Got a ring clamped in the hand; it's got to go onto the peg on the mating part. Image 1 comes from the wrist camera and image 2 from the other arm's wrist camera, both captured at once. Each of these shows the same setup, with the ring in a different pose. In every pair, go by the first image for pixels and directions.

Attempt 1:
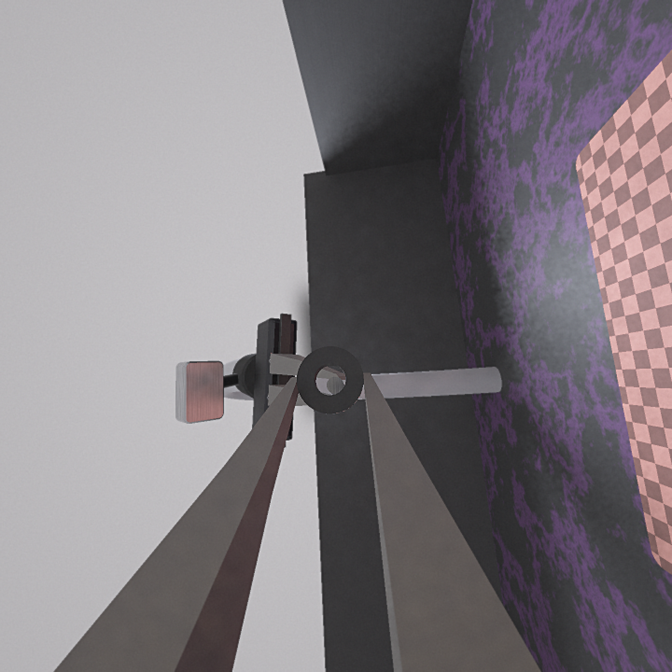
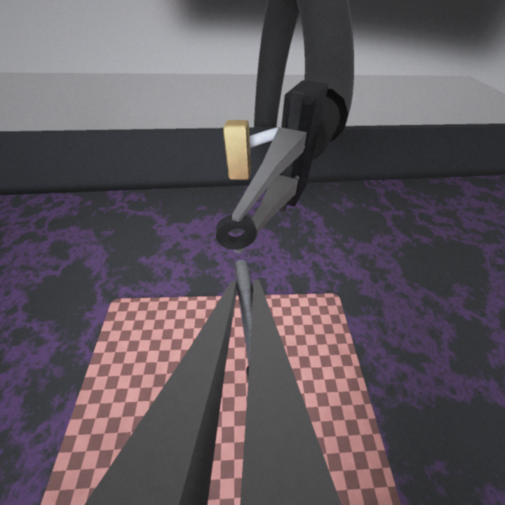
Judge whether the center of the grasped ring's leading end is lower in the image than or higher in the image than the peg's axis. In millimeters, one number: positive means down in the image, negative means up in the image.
0.7
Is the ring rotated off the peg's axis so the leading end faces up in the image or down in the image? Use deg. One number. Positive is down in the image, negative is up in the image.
0

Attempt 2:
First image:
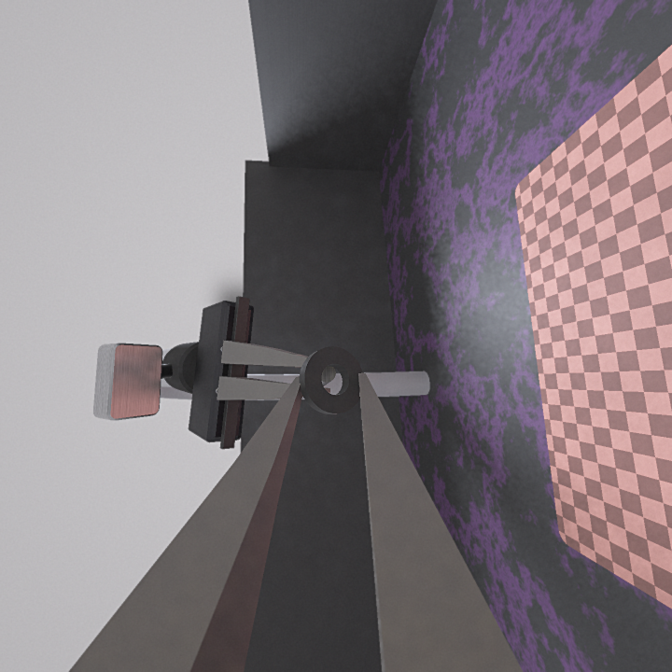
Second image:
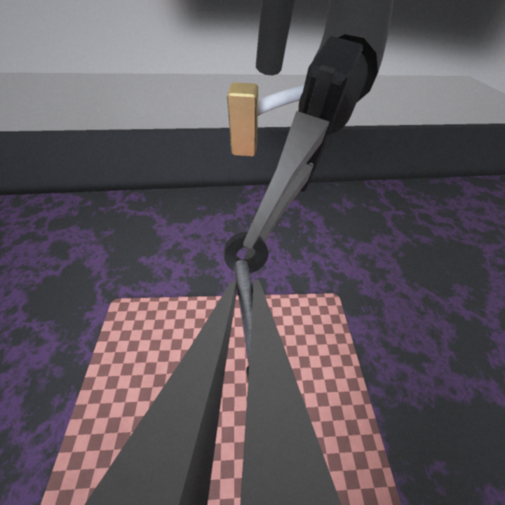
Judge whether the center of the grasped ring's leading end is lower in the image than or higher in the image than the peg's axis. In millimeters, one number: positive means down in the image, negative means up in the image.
4.9
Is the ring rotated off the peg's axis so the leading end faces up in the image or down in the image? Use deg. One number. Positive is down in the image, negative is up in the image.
1

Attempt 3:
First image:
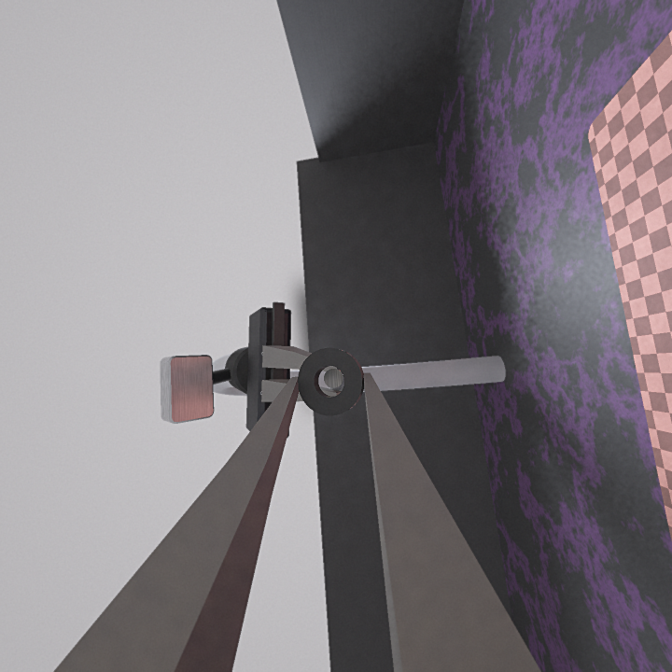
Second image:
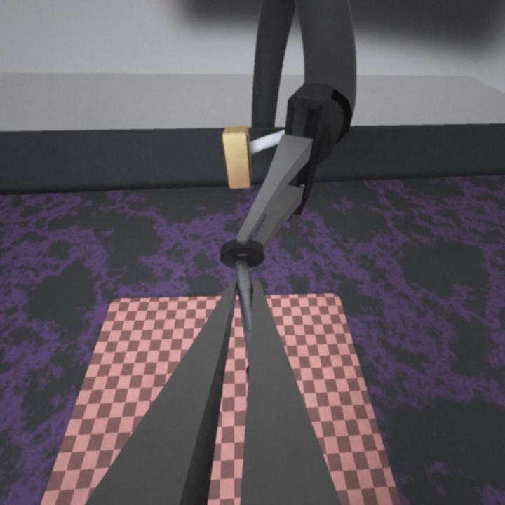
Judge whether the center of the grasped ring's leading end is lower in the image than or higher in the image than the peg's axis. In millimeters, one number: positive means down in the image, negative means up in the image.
1.7
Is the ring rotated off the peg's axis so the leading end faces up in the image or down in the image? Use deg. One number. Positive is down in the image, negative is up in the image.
-7

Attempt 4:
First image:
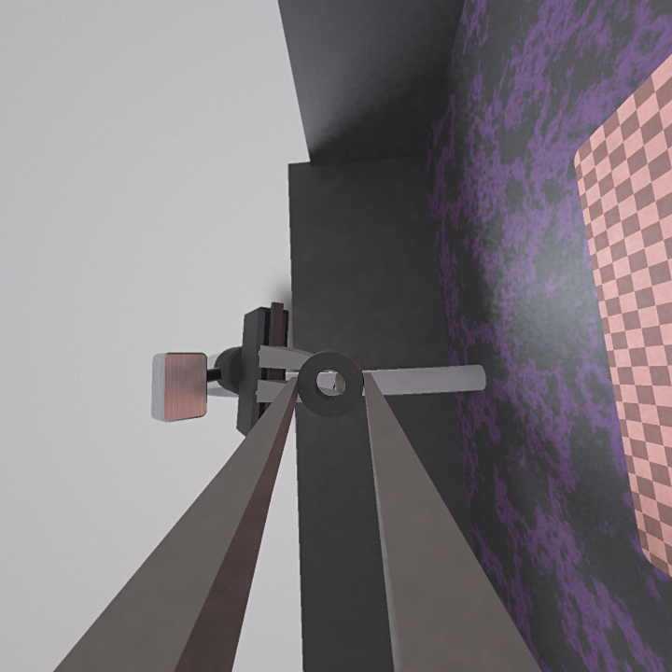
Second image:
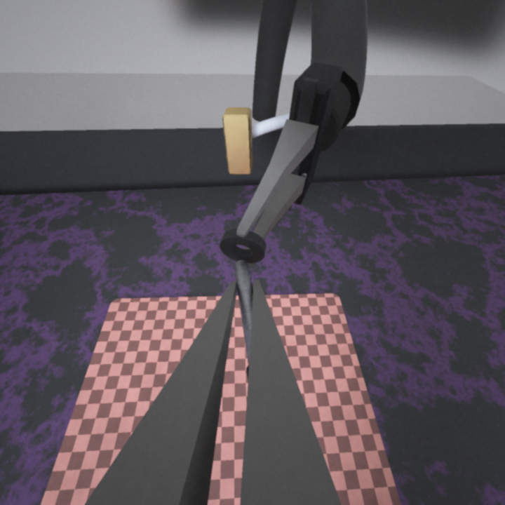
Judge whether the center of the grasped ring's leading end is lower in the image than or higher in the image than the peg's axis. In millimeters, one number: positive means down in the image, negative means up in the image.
1.9
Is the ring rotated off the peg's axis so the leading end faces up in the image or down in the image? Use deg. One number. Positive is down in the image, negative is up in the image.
-21

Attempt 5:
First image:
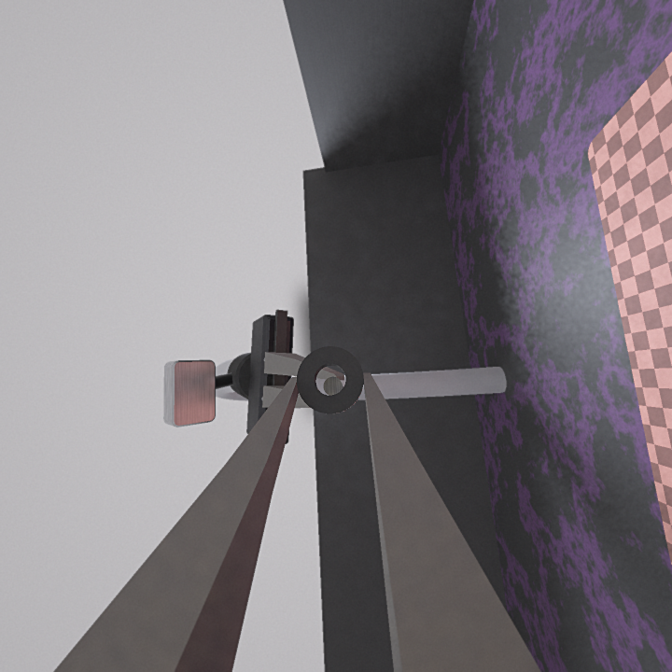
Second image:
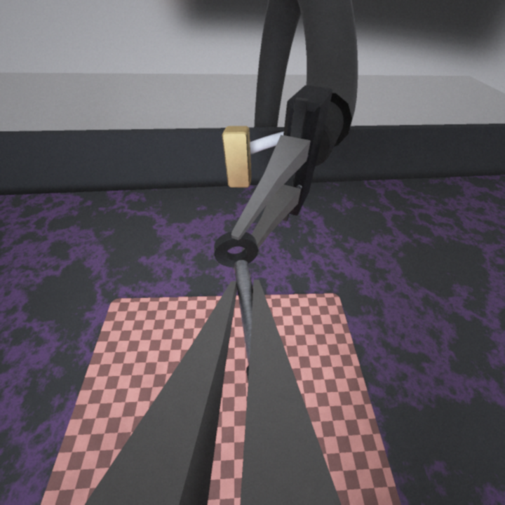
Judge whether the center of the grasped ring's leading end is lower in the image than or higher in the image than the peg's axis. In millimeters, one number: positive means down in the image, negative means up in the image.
-1.6
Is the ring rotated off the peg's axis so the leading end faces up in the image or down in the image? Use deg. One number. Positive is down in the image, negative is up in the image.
0
